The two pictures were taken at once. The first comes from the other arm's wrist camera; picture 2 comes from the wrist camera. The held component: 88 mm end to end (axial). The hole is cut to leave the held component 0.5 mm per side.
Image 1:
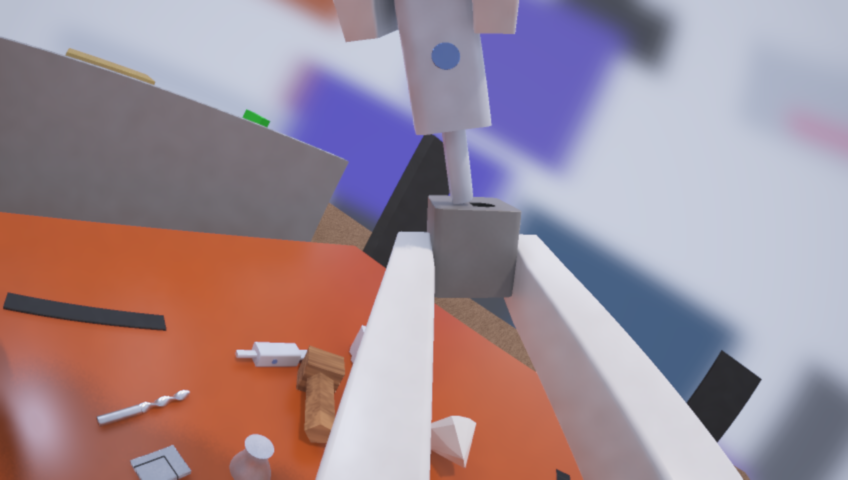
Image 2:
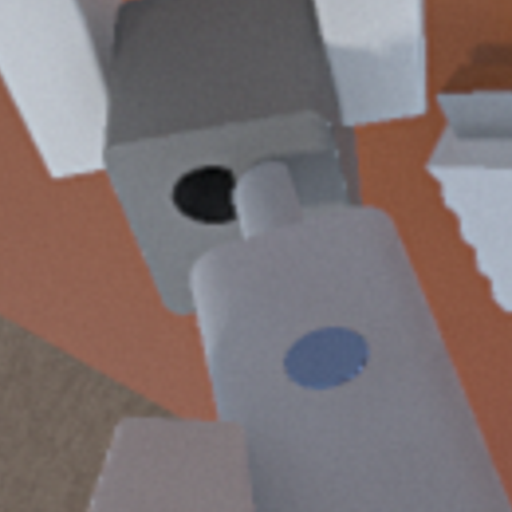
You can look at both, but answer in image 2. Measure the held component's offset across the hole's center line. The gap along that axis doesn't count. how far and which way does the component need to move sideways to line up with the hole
5 mm left
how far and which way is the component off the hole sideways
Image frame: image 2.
5 mm right
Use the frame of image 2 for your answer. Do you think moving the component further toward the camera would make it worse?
Yes
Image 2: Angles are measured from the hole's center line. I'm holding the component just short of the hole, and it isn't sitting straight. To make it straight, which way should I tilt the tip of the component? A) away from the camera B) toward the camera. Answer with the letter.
B
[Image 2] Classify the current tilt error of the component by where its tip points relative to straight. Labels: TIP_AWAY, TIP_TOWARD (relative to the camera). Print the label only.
TIP_AWAY
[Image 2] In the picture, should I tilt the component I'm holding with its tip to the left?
No
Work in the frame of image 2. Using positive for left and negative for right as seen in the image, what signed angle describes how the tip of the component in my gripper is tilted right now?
9°
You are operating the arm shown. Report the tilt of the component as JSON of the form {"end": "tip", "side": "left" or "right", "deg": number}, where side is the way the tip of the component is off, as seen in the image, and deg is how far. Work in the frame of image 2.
{"end": "tip", "side": "left", "deg": 9}
